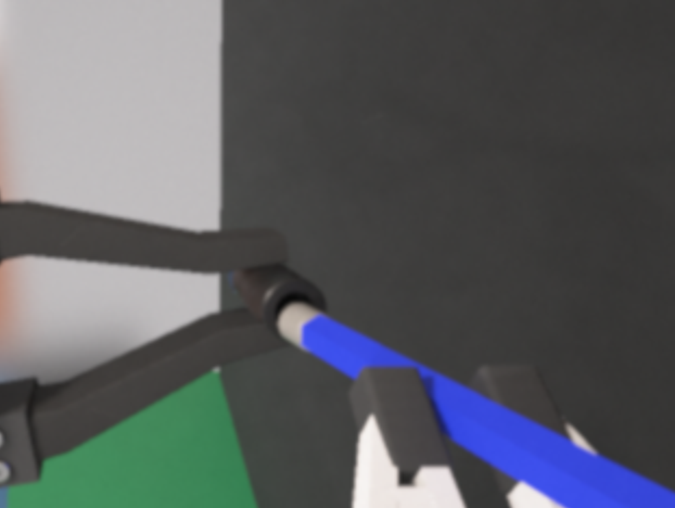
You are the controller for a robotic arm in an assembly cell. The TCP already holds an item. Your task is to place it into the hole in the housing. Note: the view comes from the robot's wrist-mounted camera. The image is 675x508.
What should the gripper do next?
Swing the item's tail end 10.9° left, pivoting on its leading end. Shift the item 2 mm up in the image. Then guide it straight in.
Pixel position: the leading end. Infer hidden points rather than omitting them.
(294, 321)
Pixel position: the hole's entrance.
(294, 311)
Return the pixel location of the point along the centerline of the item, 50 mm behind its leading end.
(470, 419)
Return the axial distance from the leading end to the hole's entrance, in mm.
1 mm
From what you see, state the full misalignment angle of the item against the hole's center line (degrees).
11.0°
